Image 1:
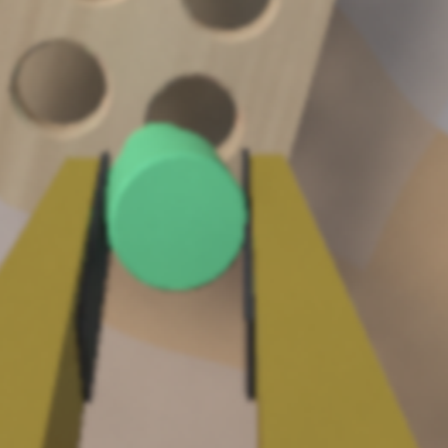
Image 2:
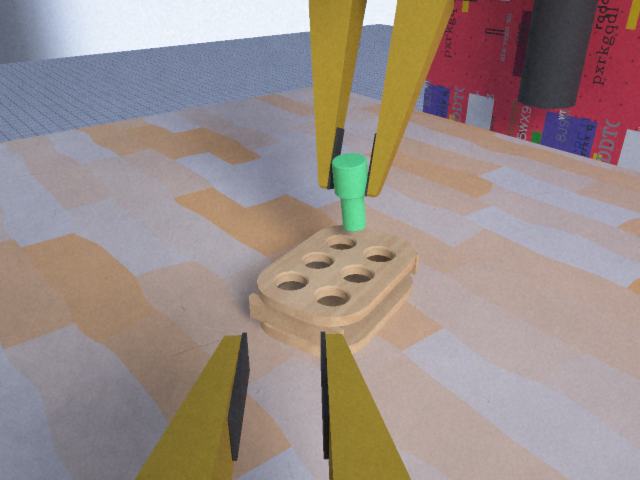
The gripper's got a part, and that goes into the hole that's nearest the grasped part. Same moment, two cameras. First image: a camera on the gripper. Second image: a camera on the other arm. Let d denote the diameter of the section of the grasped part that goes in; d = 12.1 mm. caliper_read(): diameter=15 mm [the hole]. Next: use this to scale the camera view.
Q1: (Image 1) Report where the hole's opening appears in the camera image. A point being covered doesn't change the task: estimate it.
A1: (194, 122)
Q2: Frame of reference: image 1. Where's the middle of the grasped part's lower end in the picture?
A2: (158, 161)
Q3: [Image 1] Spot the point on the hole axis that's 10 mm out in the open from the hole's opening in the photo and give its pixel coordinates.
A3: (196, 140)
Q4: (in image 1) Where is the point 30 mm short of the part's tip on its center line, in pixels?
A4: (174, 207)
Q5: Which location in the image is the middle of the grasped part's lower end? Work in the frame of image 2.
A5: (354, 226)
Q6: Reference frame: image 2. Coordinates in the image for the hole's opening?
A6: (341, 242)
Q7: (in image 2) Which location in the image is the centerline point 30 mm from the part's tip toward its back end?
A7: (350, 175)
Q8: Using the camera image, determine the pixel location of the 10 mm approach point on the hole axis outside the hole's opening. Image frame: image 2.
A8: (341, 225)
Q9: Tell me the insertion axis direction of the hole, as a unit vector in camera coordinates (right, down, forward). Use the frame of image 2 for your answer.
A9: [0.00, 0.88, 0.47]
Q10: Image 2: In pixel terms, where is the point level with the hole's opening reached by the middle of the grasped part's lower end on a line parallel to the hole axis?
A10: (353, 240)
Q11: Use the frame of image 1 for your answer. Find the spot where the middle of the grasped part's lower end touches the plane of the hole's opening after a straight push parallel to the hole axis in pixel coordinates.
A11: (158, 144)
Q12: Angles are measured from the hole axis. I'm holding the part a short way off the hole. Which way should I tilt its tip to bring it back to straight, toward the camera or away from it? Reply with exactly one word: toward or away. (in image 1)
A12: toward
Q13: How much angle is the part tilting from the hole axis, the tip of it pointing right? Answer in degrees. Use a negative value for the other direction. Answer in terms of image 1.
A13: -4
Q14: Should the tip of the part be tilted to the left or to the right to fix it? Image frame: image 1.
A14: The tip should be tilted to the right.
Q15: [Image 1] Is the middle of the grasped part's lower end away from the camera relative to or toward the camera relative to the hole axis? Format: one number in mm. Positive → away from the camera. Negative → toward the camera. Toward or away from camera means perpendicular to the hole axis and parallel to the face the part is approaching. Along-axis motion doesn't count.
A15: 3
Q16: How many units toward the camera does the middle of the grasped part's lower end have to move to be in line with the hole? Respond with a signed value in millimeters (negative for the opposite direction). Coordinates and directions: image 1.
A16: 3
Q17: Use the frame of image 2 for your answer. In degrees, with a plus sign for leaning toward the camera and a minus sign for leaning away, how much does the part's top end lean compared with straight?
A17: +5°
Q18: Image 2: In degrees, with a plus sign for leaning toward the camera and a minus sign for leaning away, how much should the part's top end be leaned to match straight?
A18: -5°
